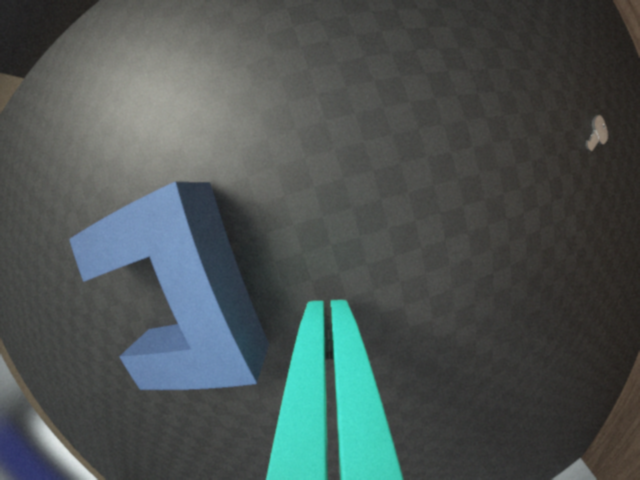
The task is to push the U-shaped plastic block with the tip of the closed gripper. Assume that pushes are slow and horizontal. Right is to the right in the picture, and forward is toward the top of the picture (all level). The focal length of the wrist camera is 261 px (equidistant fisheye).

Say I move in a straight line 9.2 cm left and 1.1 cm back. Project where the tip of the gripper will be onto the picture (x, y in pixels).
(156, 314)

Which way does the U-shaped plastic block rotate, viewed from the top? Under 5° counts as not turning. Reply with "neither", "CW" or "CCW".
CW

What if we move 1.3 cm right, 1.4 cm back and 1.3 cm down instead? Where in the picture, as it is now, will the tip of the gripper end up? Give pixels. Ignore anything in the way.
(351, 318)

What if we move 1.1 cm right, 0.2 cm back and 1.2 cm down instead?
(348, 298)

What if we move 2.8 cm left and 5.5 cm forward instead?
(260, 181)

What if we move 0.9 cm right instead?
(348, 304)

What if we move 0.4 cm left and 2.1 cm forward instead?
(317, 259)
